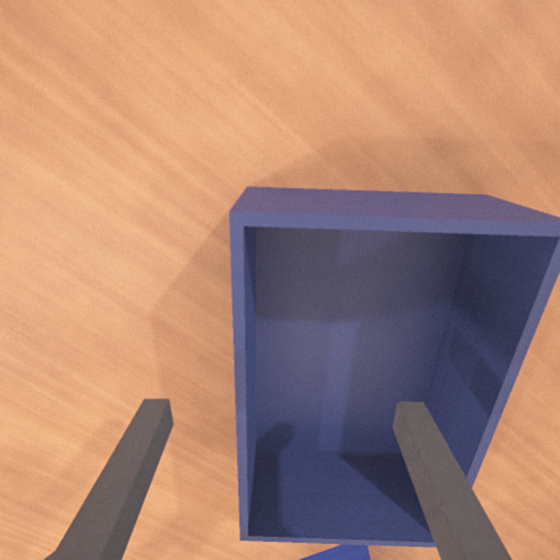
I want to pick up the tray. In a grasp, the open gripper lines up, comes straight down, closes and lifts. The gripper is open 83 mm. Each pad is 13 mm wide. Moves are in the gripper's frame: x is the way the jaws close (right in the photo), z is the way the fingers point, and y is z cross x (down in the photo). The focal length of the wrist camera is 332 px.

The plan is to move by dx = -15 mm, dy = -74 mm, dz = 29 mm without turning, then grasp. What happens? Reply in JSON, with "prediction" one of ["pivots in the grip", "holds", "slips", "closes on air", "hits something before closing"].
{"prediction": "hits something before closing"}

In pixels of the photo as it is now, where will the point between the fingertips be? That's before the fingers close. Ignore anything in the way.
(243, 198)

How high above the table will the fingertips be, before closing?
18 mm
